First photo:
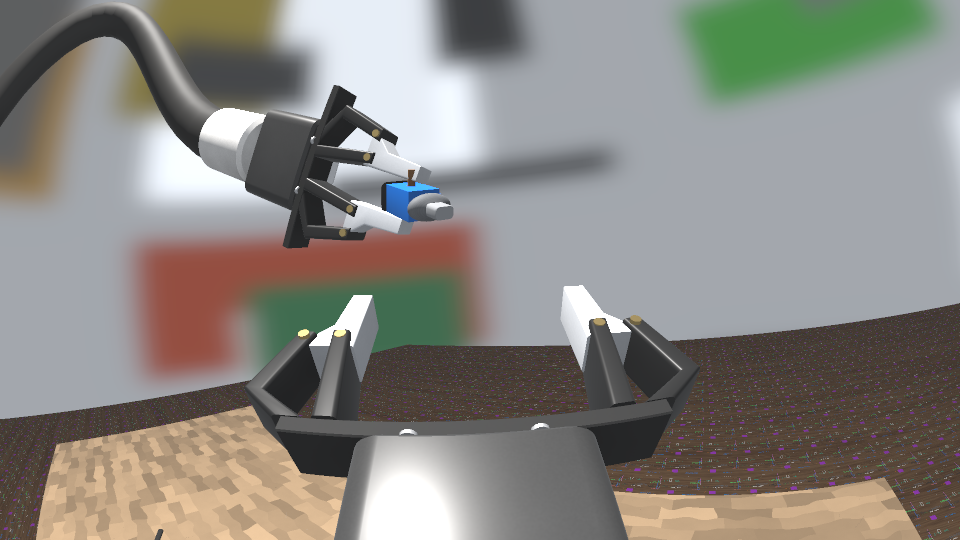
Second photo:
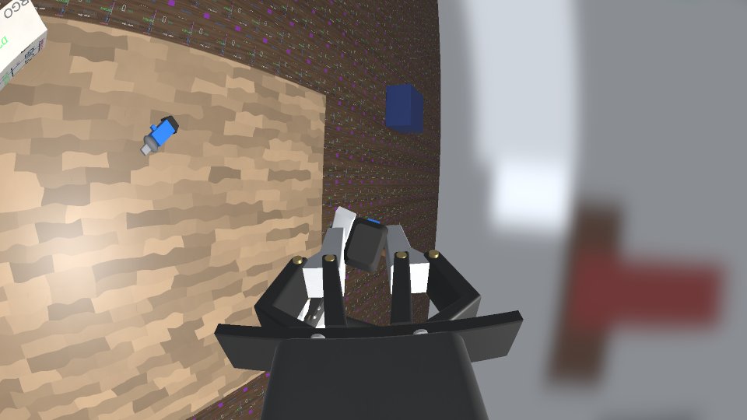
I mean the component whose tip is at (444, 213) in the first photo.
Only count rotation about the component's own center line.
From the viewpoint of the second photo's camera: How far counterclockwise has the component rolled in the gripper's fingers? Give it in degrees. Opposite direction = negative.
-21
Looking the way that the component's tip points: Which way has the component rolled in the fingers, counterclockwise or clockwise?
Clockwise
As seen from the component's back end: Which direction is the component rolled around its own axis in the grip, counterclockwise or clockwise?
Clockwise
